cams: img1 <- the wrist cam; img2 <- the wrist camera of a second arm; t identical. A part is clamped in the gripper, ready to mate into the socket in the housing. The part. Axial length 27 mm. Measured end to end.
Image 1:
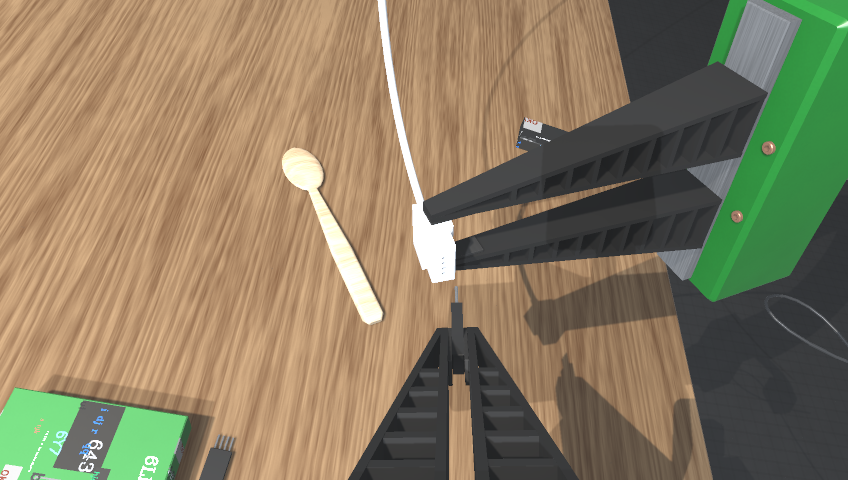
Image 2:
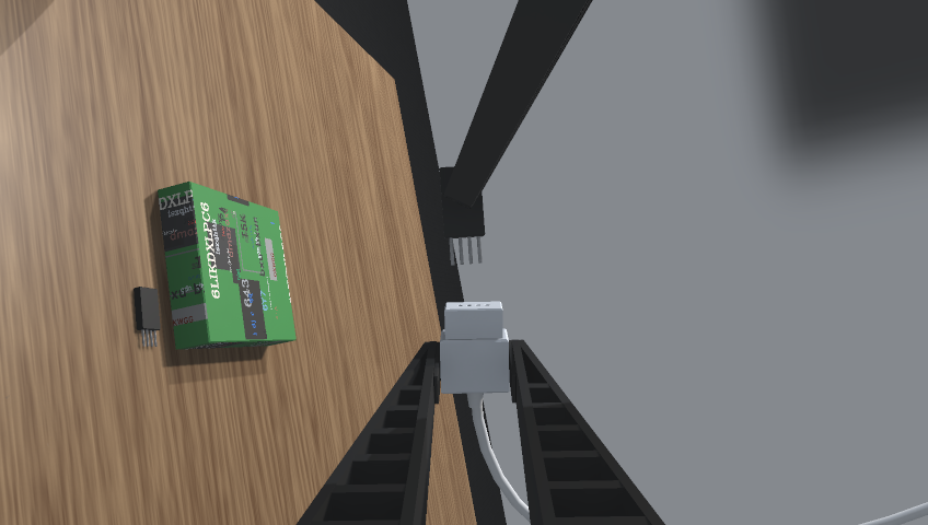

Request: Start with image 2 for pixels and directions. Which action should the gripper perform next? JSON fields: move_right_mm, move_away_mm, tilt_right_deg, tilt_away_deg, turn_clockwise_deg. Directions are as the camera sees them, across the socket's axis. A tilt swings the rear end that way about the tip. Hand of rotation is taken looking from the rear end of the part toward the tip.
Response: {"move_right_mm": 1.6, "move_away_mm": 1.0, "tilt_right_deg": 3, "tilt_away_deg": -15, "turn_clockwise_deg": 3}
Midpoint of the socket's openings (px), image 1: (444, 266)
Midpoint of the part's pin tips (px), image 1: (456, 294)
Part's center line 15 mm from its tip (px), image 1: (457, 331)
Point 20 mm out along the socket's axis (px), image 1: (460, 309)
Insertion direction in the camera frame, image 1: [-0.24, -0.67, 0.71]
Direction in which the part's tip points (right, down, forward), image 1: [0.01, -0.72, 0.69]
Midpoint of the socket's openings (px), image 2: (473, 305)
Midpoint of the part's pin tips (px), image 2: (466, 264)
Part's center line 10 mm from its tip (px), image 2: (464, 228)
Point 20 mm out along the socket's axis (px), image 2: (472, 234)
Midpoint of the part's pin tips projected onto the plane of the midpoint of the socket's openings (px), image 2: (467, 306)
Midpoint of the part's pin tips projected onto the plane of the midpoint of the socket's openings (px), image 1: (446, 268)
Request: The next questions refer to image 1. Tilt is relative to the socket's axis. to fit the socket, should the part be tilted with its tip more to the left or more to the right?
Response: left
